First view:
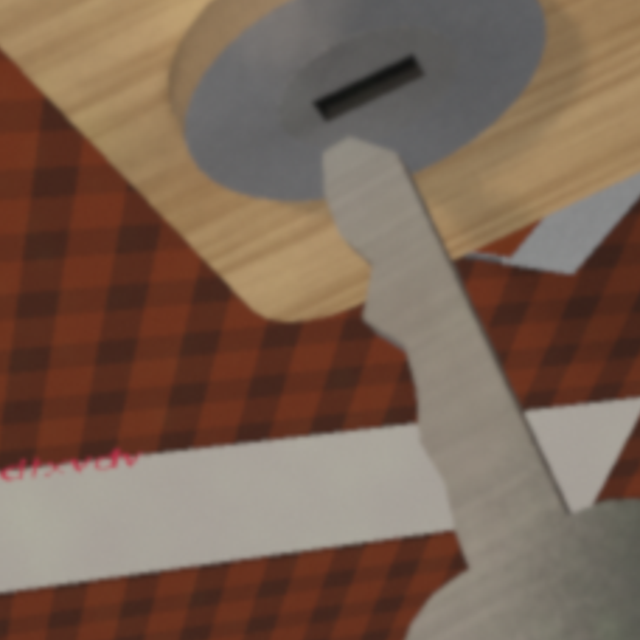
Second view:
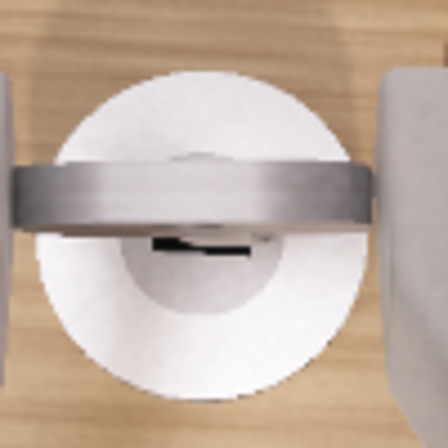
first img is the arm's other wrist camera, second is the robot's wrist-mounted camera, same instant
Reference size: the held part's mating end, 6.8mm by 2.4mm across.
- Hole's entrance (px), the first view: (368, 88)
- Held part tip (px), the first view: (343, 153)
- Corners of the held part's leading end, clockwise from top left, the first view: (322, 152), (349, 136), (363, 154), (337, 169)
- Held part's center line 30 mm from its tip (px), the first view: (512, 523)
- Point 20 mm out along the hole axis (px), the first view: (471, 339)
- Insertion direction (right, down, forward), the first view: [-0.36, -0.87, 0.34]
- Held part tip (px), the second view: (243, 230)
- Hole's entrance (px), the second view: (202, 234)
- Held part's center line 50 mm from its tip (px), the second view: (184, 194)
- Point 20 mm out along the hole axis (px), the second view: (195, 198)
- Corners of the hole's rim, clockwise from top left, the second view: (154, 211), (252, 216), (249, 256), (152, 251)
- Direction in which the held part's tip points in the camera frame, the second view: [0.08, 0.04, 1.00]
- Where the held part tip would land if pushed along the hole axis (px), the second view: (244, 236)
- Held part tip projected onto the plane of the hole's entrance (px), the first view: (325, 108)
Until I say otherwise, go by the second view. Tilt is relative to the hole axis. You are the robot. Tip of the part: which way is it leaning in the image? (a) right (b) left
a
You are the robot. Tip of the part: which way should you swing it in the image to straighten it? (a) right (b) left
b
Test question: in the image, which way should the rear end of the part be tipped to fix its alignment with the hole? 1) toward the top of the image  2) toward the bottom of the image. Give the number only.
1
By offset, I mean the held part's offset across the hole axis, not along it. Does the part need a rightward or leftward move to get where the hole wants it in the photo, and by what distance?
Leftward, 3.2 mm
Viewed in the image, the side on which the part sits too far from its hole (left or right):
Right
